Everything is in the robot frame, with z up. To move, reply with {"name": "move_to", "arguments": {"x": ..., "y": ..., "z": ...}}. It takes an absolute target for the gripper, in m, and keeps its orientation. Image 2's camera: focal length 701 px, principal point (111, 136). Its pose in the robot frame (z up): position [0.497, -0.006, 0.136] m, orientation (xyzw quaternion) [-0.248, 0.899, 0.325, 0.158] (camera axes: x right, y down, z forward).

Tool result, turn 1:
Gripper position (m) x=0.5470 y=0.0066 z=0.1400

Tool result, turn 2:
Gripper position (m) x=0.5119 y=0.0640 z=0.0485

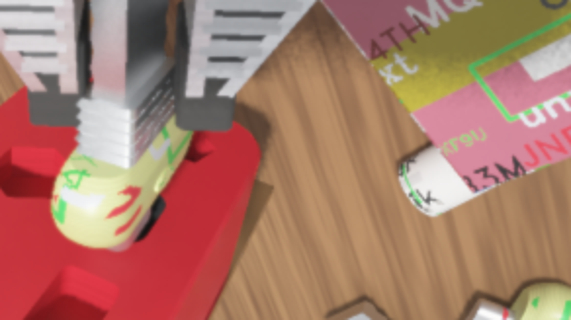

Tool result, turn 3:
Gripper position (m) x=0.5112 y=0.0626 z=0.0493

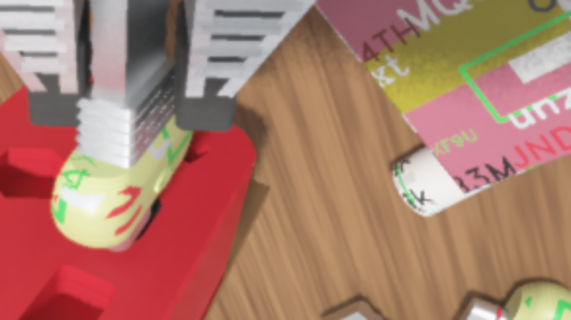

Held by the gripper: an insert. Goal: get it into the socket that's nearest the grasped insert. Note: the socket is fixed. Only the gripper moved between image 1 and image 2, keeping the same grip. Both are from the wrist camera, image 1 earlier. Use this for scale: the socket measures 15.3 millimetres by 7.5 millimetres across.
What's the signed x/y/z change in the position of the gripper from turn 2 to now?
x=-0.0007 y=-0.0014 z=0.0008

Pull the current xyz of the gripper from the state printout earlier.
x=0.5112 y=0.0626 z=0.0493
